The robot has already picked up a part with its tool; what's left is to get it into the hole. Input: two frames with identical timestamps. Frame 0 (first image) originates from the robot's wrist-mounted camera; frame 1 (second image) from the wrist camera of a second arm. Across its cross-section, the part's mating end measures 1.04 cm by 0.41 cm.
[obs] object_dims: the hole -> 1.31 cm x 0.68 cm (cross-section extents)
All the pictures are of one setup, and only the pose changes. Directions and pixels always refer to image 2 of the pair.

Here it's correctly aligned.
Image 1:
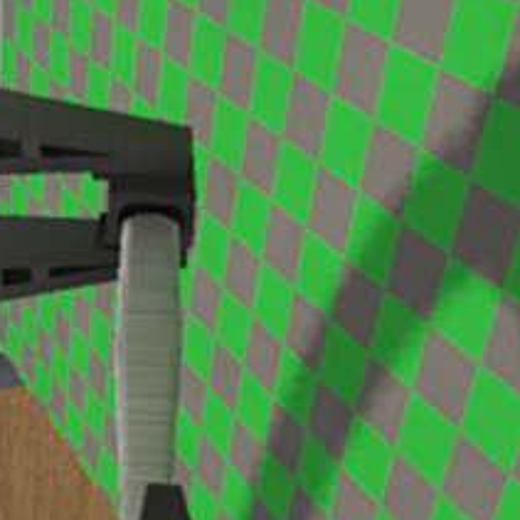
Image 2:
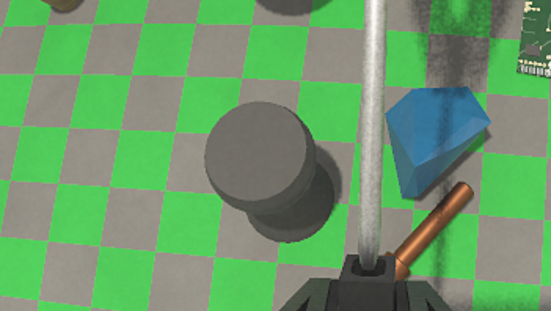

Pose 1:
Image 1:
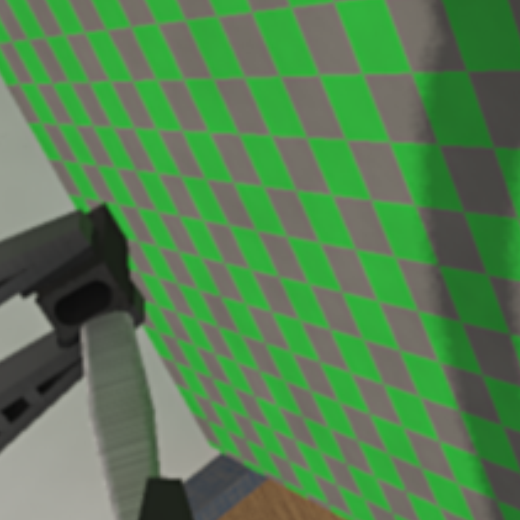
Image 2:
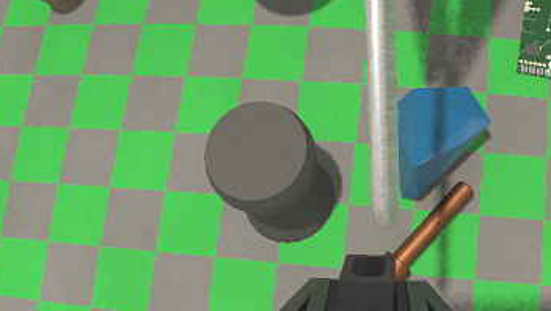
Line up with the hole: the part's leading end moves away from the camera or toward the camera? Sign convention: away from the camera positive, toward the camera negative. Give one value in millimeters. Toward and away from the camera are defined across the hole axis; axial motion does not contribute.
-3.4
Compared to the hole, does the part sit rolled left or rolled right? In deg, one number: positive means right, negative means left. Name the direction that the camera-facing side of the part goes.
-14
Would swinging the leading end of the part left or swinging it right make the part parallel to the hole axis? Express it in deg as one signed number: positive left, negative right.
3
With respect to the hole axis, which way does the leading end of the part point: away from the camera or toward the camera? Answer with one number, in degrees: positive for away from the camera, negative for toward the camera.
-6
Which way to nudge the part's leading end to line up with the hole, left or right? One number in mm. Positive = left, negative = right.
3.2
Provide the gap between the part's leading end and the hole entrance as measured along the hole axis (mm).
7.3 mm

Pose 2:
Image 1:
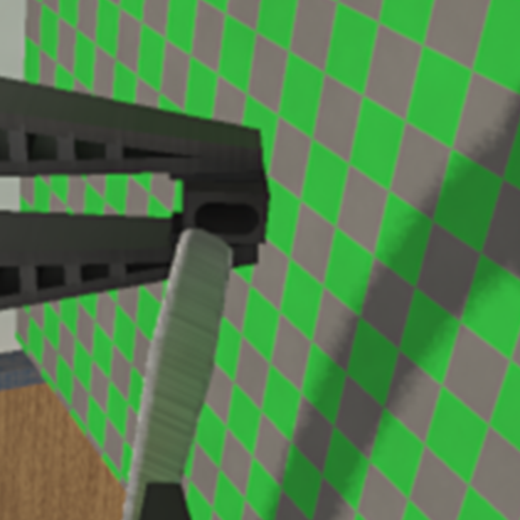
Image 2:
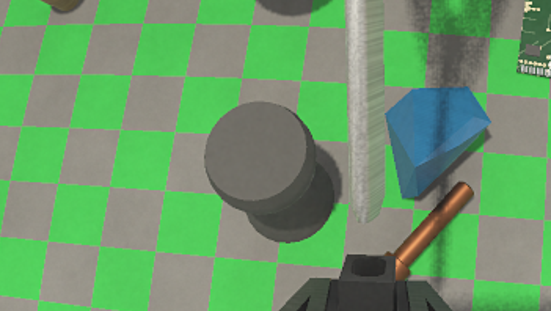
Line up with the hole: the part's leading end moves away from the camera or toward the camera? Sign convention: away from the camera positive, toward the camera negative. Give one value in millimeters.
4.0
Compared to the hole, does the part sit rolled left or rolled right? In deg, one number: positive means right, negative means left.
-21
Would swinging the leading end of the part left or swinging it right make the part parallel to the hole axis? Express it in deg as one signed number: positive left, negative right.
3
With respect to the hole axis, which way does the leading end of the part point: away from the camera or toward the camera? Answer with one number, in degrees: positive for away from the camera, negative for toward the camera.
7
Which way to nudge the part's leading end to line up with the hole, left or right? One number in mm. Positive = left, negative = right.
-0.3
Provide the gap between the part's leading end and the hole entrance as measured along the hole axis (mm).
10.9 mm

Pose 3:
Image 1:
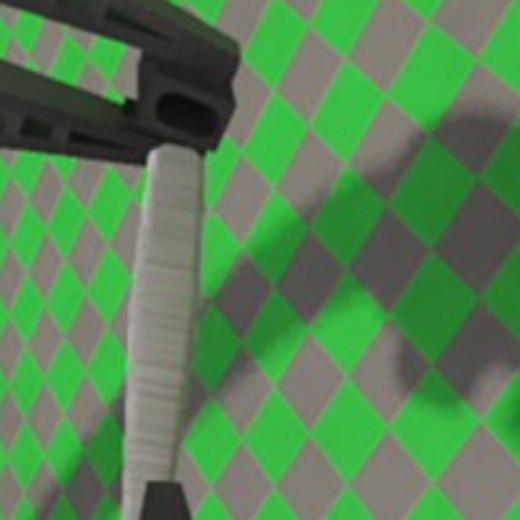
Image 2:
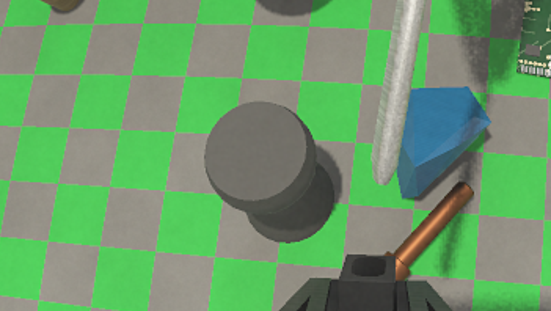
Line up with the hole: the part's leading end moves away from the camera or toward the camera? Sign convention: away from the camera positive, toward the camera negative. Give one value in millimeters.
1.8
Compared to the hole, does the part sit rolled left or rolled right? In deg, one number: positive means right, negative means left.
11
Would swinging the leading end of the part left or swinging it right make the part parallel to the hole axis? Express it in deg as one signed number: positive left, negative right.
-8
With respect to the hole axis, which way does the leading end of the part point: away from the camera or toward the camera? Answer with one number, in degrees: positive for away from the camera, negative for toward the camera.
2
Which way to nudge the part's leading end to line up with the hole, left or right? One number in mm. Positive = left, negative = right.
1.8
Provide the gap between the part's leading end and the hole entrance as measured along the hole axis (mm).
17.7 mm

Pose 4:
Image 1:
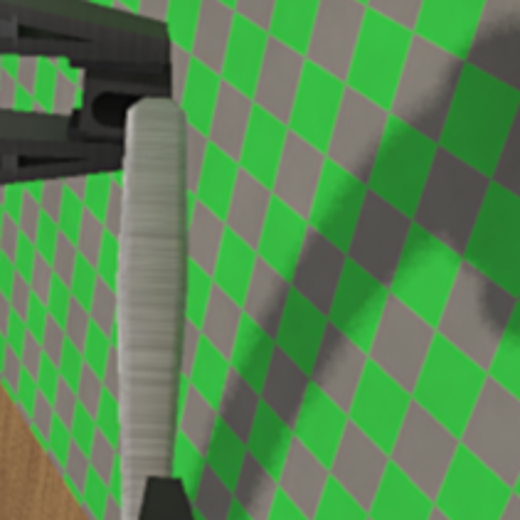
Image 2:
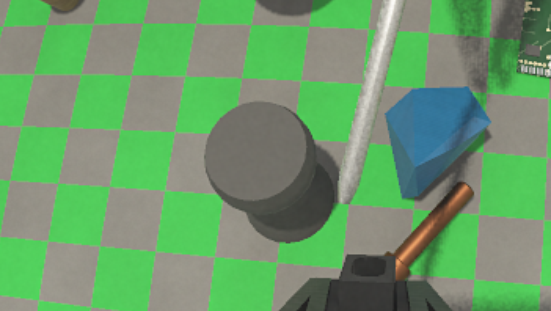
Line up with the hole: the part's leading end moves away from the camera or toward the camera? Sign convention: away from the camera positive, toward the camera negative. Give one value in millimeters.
-5.9
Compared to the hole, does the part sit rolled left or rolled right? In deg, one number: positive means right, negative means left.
4
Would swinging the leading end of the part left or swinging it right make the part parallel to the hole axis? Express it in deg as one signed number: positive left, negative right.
-12
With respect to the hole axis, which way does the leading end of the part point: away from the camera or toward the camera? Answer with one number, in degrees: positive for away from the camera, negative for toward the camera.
0
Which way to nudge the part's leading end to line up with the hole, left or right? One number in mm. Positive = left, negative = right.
-5.2
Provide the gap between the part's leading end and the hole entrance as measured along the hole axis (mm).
12.0 mm

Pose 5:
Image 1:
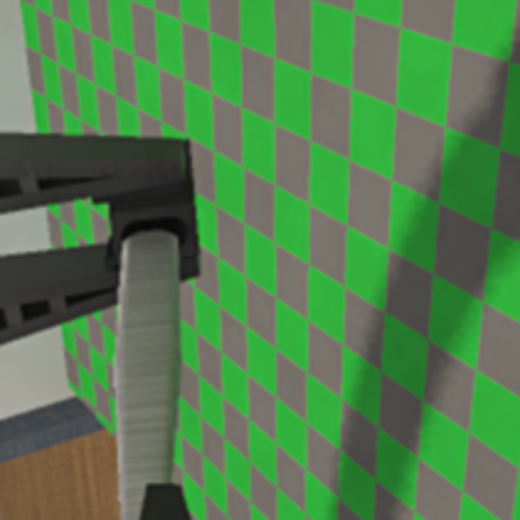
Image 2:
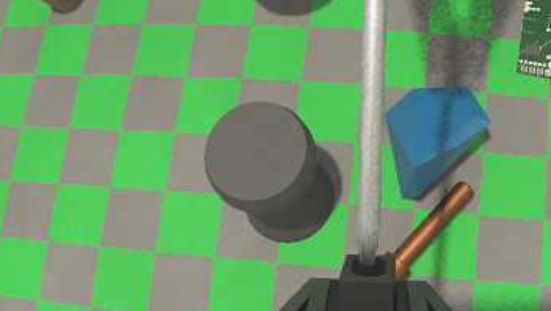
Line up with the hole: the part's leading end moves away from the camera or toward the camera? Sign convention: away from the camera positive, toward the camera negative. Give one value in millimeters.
0.8
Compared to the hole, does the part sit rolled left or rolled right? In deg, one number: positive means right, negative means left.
0
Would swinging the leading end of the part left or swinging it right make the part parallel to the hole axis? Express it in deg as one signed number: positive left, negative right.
0
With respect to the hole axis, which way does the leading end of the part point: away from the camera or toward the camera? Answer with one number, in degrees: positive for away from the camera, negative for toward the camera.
0
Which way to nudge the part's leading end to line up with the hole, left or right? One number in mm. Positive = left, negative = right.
-0.2
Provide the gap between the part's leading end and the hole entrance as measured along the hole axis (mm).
1.3 mm
